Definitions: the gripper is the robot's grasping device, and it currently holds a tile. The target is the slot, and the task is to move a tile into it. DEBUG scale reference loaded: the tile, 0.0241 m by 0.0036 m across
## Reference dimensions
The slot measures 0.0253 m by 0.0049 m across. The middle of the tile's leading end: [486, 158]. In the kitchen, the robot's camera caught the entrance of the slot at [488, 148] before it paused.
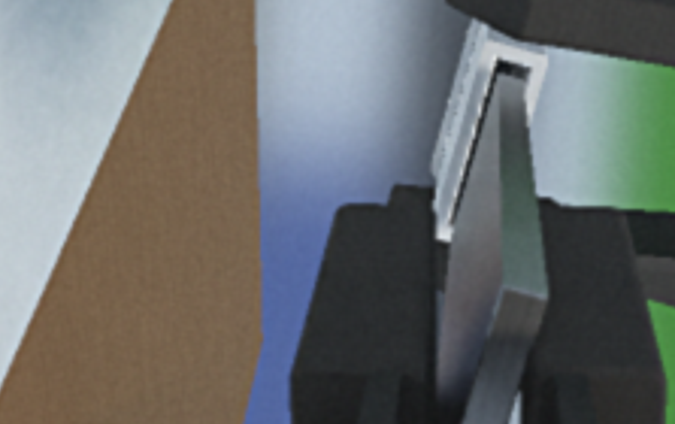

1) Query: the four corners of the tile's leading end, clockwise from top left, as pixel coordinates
[498, 72], [523, 79], [476, 240], [451, 234]

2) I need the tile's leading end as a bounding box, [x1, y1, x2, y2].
[451, 72, 523, 240]

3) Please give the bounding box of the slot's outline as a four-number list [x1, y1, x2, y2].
[448, 58, 530, 234]

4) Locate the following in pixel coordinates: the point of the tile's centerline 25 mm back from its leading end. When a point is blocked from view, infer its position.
[486, 209]

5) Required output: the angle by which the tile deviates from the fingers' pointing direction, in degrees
5.7

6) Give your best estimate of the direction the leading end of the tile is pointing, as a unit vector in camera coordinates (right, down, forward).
[0.01, -0.22, 0.97]

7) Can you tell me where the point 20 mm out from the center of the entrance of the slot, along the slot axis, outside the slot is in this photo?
[488, 186]

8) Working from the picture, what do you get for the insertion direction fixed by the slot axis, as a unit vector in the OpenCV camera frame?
[0.01, -0.22, 0.97]

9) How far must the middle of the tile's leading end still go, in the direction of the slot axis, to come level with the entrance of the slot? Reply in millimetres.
Hard to tell when looking along the axis: about 0 to 18 mm. A look from the side would help.

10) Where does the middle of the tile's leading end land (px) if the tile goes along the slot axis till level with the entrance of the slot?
[486, 151]

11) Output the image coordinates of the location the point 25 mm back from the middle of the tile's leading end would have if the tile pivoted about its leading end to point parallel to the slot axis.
[486, 209]

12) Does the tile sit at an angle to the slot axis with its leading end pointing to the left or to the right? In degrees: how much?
0.1° right

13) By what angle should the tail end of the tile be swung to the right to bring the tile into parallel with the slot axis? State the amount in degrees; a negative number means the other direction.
0.1

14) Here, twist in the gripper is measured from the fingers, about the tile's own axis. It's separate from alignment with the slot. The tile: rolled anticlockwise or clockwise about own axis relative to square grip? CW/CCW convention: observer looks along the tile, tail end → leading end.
clockwise

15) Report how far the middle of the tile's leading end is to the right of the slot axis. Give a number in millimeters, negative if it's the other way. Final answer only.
-0.2

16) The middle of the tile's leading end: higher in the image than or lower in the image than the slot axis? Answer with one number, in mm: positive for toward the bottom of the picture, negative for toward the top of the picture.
0.5

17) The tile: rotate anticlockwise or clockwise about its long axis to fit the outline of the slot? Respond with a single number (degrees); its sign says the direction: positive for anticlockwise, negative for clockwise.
0.0
